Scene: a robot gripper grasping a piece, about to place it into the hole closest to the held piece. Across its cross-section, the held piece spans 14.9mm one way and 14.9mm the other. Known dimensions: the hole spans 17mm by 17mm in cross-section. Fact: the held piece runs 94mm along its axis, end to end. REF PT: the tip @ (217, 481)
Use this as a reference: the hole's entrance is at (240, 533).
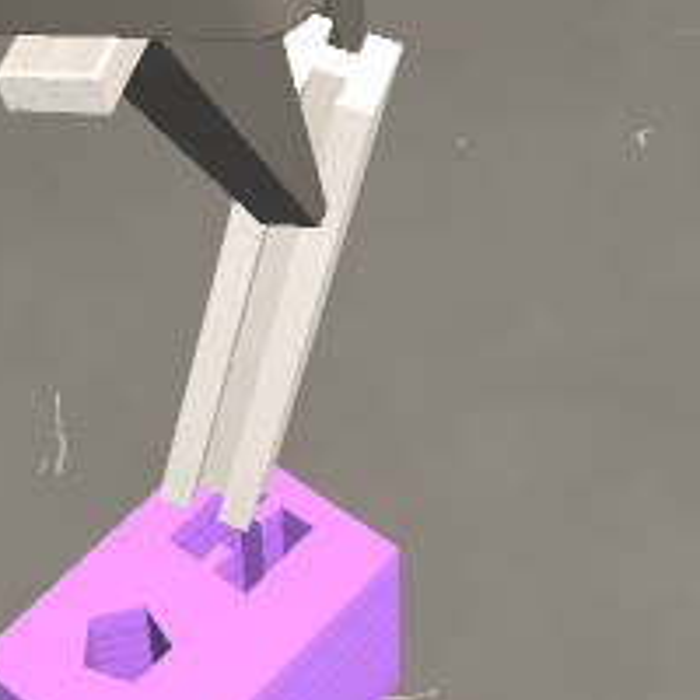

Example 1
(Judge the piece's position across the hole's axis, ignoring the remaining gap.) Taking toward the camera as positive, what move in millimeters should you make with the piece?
3 mm

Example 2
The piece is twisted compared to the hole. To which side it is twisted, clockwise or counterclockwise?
Counterclockwise

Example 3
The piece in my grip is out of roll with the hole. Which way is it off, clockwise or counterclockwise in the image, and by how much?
Counterclockwise, by 23.0°.

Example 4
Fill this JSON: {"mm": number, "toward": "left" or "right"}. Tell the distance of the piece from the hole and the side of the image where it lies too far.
{"mm": 3, "toward": "left"}

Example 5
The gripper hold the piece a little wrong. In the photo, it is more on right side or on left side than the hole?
Left side

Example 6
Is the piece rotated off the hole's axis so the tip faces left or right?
left

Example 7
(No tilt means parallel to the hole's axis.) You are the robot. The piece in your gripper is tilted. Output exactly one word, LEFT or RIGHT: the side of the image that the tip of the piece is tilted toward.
LEFT

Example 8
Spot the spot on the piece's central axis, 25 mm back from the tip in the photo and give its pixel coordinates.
(244, 384)

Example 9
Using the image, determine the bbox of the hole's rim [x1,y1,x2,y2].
[169, 479, 312, 588]

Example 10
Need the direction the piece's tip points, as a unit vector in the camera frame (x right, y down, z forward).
[-0.15, 0.67, 0.73]

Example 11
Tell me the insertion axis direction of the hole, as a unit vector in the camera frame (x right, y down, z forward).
[0.07, 0.67, 0.74]

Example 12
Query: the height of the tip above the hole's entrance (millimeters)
11

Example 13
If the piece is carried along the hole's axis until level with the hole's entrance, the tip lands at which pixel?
(221, 520)

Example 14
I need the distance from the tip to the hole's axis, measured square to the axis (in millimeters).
4
